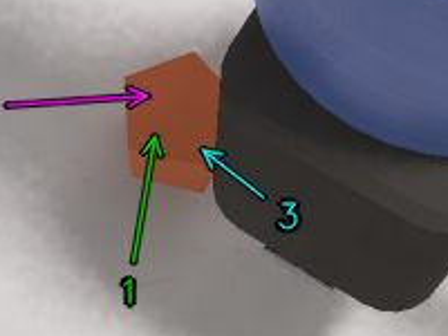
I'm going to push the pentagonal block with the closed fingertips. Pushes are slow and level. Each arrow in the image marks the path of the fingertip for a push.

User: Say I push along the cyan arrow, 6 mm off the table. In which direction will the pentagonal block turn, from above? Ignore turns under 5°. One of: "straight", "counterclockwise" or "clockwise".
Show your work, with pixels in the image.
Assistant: The push goes from (263, 197) to (203, 150).
In the image, it goes mostly left.
The center of mass is at (178, 123). Projected to the push's height, it's at (178, 131).
The push's line passes through the center of mass.
Pushing left, through the center of mass, slides it with almost no turn.
Answer: straight
